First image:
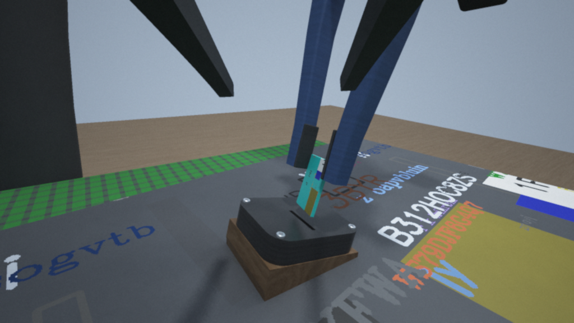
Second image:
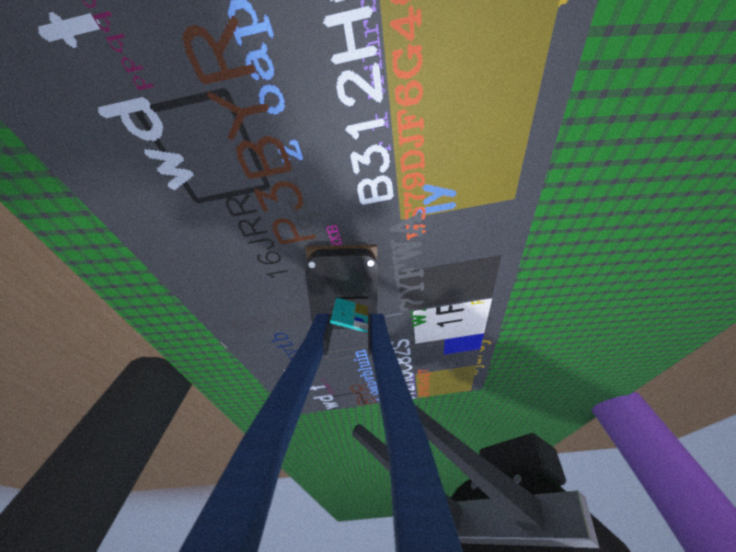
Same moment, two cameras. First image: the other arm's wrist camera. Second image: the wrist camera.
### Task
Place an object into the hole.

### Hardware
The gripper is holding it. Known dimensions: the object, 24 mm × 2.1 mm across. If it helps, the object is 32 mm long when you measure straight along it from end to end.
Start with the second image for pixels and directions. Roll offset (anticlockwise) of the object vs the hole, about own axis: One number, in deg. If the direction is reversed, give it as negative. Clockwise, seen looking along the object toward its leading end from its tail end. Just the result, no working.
-18
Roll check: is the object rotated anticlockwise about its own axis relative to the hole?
no
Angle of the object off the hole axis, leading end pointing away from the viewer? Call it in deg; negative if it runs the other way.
7
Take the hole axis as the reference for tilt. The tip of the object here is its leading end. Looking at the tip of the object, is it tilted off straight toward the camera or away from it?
Away
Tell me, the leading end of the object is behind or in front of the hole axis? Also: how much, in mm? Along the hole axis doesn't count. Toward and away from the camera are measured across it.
behind, 0.1 mm
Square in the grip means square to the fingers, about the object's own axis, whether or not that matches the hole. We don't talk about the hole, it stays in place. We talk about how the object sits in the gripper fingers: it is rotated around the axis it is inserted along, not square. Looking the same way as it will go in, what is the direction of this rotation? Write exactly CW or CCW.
CW
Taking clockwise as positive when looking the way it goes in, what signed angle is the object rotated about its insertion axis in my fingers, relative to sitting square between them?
18°
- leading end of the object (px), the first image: (304, 209)
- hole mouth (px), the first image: (301, 219)
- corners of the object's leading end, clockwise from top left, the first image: (296, 202), (299, 203), (313, 217), (310, 216)
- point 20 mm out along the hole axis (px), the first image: (309, 188)
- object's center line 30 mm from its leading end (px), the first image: (319, 161)
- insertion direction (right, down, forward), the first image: [-0.23, 0.95, 0.21]
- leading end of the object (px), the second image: (351, 303)
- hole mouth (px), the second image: (351, 297)
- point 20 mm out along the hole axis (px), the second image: (352, 313)
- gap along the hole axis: 6.7 mm
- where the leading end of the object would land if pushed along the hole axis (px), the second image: (351, 298)
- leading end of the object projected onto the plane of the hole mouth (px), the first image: (301, 219)
